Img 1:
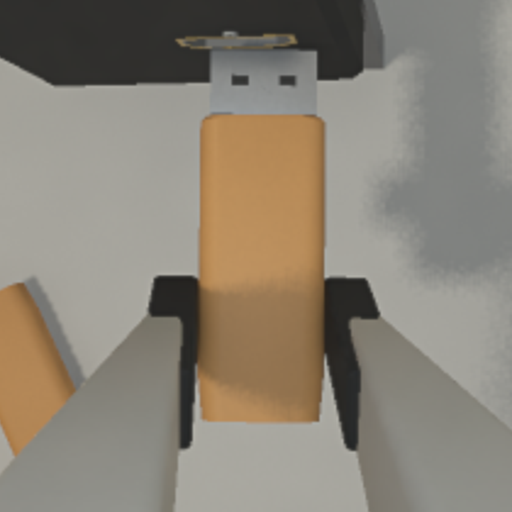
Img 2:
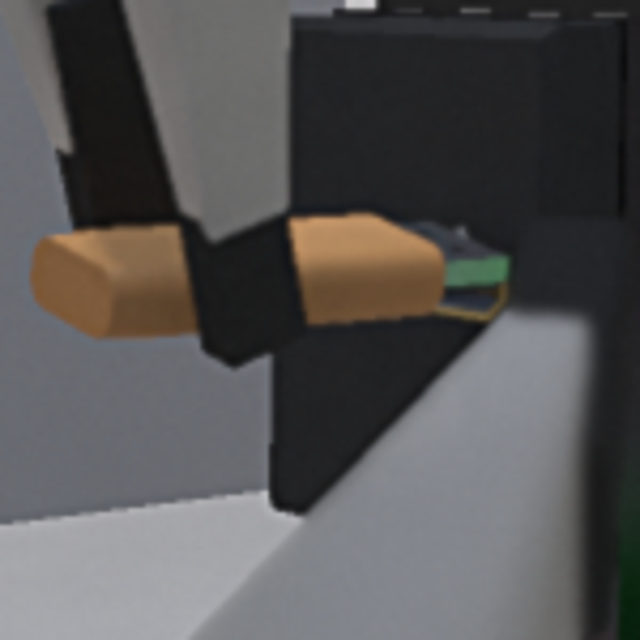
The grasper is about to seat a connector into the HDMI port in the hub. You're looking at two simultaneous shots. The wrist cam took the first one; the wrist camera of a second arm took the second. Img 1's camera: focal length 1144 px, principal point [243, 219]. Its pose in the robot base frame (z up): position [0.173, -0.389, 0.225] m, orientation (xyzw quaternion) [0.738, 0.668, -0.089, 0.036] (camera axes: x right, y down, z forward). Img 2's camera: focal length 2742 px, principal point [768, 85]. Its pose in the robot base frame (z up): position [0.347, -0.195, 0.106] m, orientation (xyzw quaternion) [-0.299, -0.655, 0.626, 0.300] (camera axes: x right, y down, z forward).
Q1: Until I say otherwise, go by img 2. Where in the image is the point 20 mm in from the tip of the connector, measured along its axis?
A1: [315, 270]

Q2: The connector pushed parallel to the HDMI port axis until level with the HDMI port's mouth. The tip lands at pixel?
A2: [484, 258]

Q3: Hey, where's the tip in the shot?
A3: [468, 259]

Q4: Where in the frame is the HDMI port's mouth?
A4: [460, 286]

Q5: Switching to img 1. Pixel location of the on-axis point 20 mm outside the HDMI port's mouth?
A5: [236, 187]

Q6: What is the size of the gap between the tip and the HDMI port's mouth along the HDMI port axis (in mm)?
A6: 2.2

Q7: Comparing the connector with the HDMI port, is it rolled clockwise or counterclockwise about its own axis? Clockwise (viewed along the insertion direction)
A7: clockwise

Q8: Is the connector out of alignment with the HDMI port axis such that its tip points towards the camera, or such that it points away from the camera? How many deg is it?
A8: 0.0°

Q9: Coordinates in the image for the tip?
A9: [263, 51]

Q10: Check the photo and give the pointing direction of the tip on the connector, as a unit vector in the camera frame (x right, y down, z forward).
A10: [0.01, -1.00, 0.06]

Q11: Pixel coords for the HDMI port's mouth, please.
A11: [237, 42]

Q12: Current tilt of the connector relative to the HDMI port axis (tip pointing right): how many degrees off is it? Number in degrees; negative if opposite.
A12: 0.0

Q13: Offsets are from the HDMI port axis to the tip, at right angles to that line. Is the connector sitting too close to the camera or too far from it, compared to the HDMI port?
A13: Too close

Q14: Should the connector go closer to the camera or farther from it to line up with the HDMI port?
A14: Farther

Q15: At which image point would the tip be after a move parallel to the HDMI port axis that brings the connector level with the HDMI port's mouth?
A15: [263, 35]

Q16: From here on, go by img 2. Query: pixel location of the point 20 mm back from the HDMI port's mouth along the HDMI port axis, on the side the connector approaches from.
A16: [309, 297]
